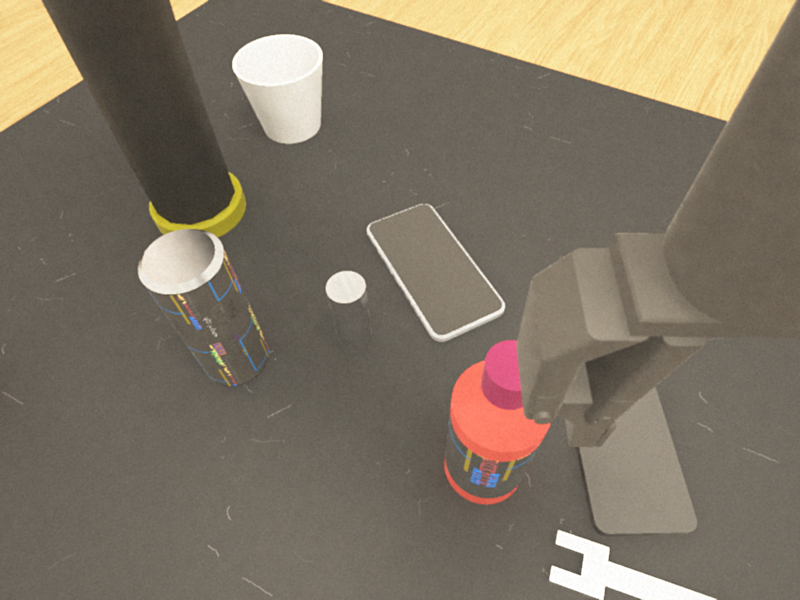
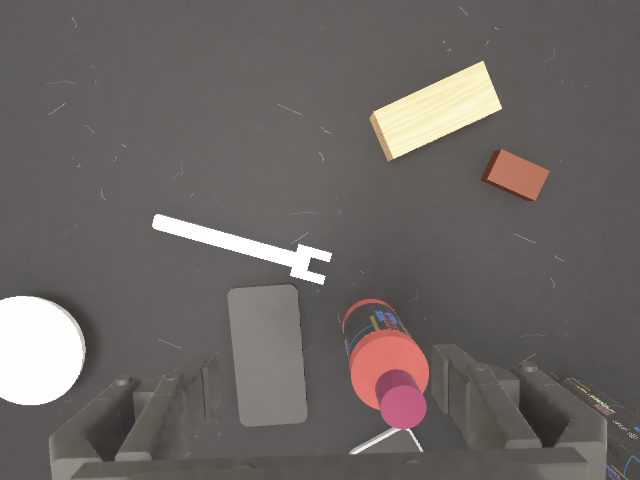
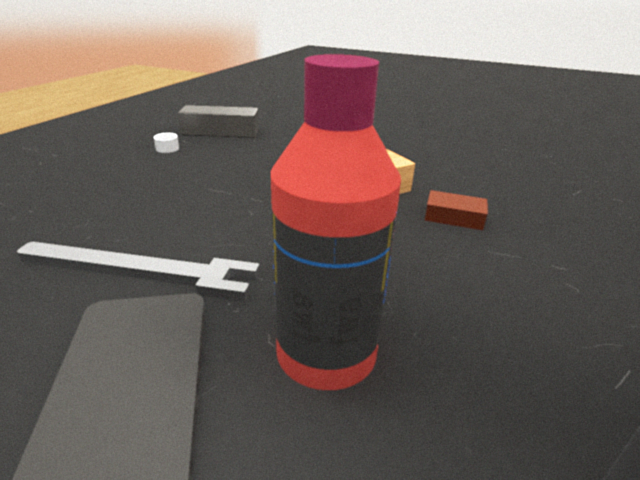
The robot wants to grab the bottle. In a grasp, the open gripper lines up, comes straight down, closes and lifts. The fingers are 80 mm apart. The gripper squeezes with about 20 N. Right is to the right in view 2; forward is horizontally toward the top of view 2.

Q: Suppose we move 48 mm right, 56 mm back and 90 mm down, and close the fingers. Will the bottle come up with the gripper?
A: Yes
